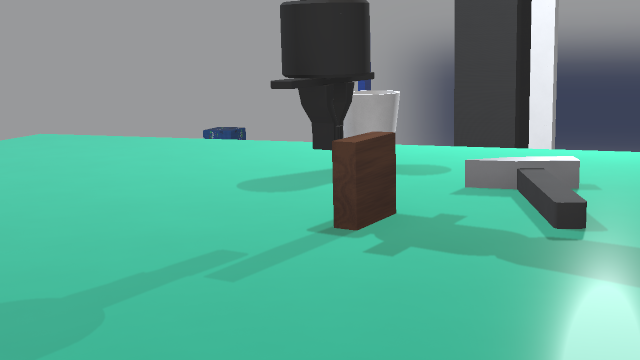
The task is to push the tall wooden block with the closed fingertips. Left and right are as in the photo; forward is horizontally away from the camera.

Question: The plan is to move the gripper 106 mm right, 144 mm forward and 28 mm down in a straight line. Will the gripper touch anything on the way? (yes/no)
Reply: no
